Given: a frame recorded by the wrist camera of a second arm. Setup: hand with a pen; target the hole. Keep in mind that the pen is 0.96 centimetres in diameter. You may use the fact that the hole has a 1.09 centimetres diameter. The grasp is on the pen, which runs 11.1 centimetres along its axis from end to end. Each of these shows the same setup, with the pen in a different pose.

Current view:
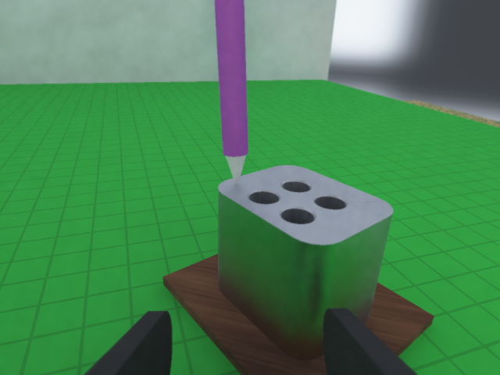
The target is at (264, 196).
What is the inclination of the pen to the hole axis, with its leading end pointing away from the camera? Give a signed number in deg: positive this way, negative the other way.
-3
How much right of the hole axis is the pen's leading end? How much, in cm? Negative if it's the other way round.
-1.03
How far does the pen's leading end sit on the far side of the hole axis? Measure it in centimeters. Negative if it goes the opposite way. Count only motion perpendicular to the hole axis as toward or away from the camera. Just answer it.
0.96
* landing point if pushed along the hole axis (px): (236, 184)
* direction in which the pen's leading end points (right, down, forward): [0.03, 0.93, 0.35]
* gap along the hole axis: 0.02 cm

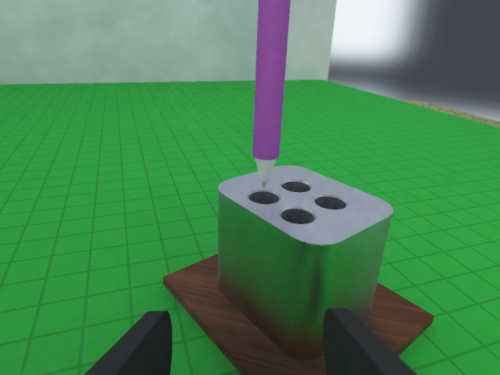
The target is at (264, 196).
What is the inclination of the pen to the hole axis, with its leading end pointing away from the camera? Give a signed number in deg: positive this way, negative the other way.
0
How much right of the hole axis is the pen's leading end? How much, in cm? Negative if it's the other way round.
-0.02
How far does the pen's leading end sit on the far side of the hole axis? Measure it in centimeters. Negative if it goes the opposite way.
0.41
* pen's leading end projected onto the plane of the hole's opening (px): (263, 191)
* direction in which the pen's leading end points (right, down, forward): [-0.03, 0.92, 0.40]
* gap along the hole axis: 0.18 cm

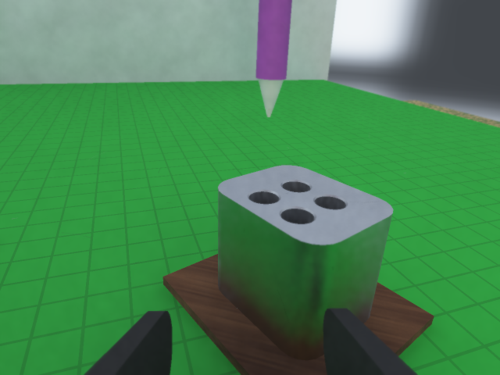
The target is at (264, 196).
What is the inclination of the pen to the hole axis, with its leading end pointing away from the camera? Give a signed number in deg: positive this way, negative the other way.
0
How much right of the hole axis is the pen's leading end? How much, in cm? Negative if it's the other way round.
0.00
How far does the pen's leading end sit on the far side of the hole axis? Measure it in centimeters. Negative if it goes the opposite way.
0.00
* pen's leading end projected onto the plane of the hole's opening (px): (264, 196)
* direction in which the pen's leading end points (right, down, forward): [-0.03, 0.92, 0.40]
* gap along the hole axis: 2.89 cm

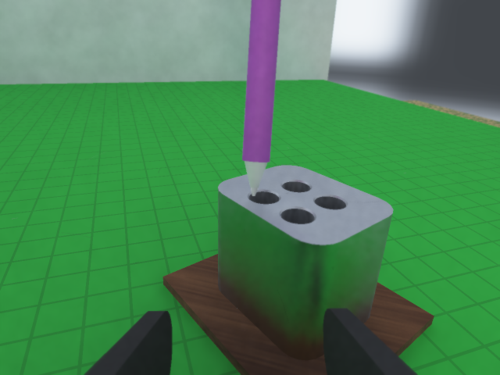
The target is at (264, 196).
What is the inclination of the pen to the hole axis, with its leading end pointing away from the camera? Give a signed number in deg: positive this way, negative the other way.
-15
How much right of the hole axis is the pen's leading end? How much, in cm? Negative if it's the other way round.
-0.37
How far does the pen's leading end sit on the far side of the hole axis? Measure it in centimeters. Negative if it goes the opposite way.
-0.30
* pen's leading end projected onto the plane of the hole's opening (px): (253, 199)
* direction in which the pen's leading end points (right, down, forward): [-0.06, 0.99, 0.15]
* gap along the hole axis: 0.15 cm

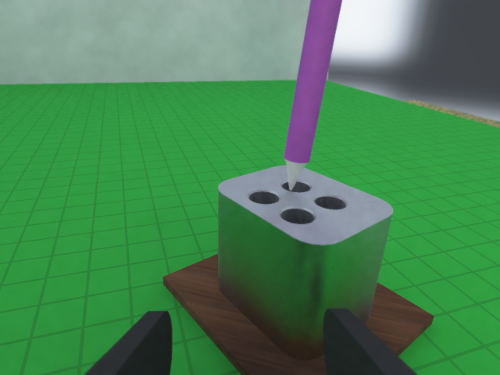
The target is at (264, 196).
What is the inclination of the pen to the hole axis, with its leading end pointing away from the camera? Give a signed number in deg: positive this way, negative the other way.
-2
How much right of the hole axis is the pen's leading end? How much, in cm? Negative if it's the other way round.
0.95
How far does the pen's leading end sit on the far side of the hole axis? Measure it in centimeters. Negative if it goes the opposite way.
0.72
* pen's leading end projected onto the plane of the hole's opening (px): (290, 190)
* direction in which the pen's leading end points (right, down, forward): [-0.12, 0.92, 0.38]
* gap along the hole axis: 0.02 cm

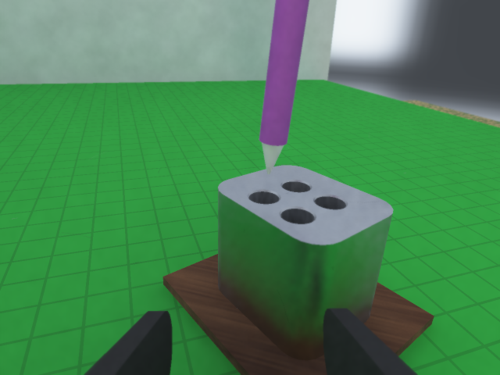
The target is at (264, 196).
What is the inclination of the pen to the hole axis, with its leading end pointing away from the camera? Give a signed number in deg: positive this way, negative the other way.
2
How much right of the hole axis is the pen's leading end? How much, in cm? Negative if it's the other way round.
0.11
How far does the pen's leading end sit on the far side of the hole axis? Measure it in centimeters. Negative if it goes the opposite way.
0.16
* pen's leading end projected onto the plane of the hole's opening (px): (267, 194)
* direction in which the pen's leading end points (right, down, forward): [-0.10, 0.89, 0.44]
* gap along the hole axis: 0.82 cm

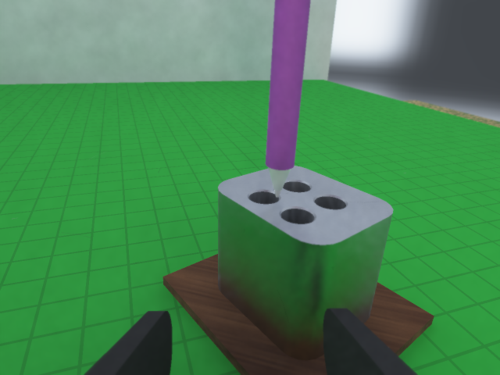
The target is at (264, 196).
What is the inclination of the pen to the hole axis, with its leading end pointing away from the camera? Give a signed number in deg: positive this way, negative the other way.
4
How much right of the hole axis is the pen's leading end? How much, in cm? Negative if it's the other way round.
0.46
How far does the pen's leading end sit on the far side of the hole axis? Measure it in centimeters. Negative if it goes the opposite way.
-0.35
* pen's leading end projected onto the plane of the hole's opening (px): (276, 201)
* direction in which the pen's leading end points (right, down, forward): [-0.03, 0.89, 0.46]
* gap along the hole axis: 0.20 cm

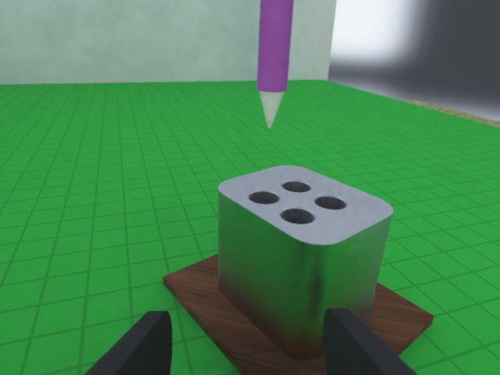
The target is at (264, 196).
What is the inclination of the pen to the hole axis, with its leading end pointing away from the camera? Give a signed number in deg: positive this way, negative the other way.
0
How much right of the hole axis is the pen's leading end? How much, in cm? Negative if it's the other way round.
0.04
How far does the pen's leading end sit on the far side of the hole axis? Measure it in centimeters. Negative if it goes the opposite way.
-0.03
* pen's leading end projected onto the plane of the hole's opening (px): (265, 196)
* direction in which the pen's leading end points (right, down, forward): [-0.03, 0.91, 0.40]
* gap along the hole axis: 2.53 cm
